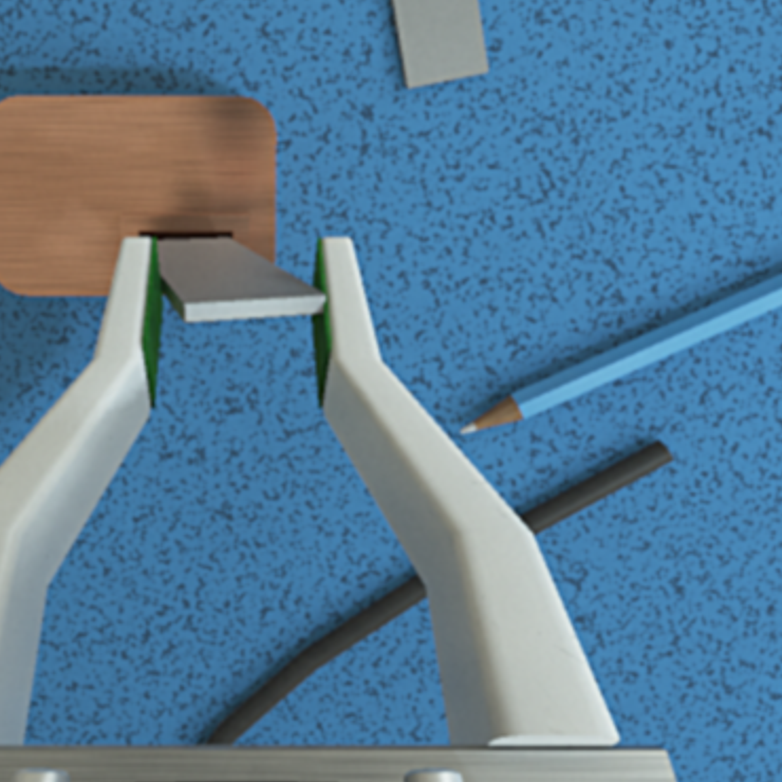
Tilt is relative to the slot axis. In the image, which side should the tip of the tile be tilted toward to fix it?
Right
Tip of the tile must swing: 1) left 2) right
2
